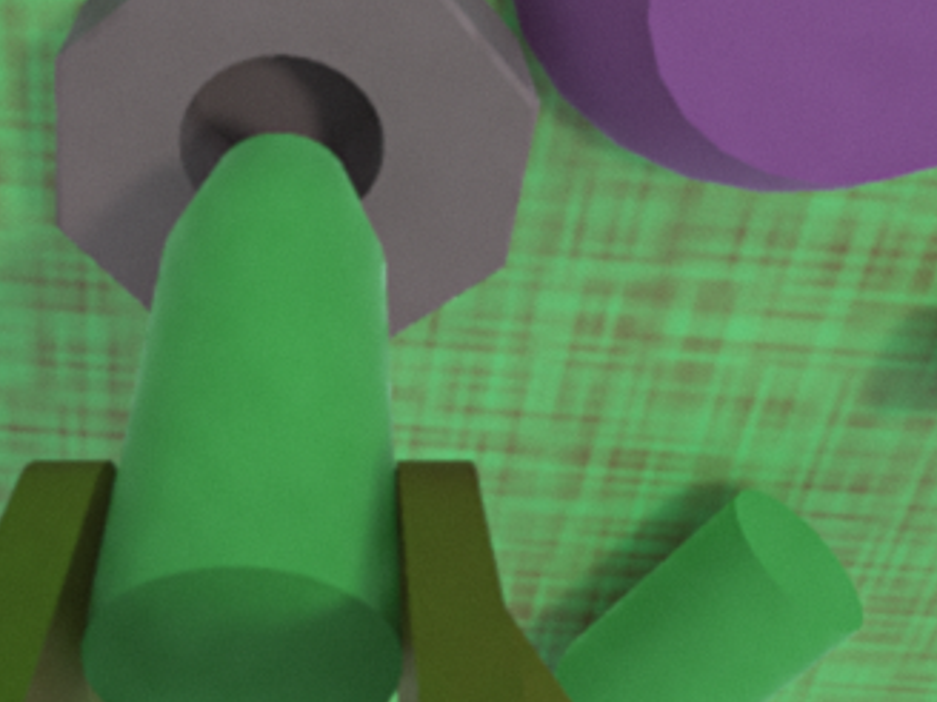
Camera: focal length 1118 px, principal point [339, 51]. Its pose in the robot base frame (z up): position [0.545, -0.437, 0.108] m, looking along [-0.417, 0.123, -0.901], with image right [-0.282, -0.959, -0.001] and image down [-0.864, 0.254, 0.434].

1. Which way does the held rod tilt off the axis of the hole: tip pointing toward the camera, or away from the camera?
Toward

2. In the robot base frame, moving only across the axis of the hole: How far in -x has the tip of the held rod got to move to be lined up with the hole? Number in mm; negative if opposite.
-3.3

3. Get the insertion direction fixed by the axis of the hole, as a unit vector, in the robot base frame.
[0.00, 0.00, -1.00]

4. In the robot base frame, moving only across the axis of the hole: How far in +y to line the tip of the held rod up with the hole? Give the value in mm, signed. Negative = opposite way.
-1.1

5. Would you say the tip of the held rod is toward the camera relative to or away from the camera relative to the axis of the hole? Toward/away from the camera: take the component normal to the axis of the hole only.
Away

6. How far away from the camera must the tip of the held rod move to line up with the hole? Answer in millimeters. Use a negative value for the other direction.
-3.5

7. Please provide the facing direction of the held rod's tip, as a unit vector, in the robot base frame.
[0.08, -0.03, -1.00]

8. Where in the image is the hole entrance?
[281, 147]

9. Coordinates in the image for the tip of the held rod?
[280, 188]

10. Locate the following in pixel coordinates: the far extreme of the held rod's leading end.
[275, 240]

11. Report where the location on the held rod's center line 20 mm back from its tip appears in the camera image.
[268, 343]

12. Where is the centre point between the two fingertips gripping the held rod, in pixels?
[257, 498]

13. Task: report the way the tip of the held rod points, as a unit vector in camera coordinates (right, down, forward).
[0.00, -0.51, 0.86]

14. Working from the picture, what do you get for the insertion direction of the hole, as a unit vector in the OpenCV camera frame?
[0.00, -0.43, 0.90]

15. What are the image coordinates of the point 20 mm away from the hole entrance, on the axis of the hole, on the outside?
[269, 275]

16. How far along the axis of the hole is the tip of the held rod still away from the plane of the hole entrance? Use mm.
1.9 mm

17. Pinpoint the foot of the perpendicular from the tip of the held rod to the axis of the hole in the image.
[280, 157]

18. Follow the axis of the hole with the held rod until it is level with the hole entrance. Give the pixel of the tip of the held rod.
[281, 178]
